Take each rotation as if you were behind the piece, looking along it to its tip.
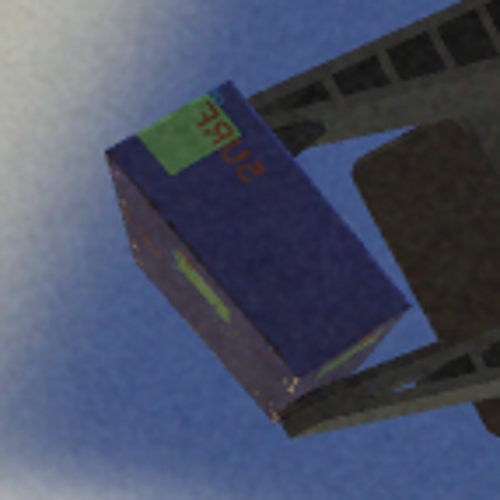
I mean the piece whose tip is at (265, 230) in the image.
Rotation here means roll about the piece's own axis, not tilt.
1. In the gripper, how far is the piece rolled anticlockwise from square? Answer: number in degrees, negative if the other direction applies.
-11
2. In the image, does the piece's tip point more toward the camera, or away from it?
Toward
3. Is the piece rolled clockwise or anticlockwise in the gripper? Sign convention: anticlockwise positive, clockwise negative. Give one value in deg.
-11
